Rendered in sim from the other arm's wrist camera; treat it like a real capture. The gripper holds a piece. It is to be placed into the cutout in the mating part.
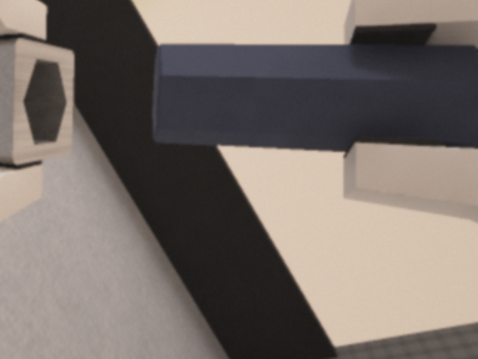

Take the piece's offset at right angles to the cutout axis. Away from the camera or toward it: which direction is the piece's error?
Away from the camera.
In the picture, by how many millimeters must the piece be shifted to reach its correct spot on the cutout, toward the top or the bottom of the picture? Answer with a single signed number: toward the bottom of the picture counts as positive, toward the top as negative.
+2.8 mm
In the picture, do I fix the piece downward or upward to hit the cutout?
Fix it downward in the picture.
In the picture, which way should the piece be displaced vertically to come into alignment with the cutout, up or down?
Down
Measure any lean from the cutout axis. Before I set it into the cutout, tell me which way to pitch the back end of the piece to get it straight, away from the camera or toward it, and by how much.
Toward the camera by 17°
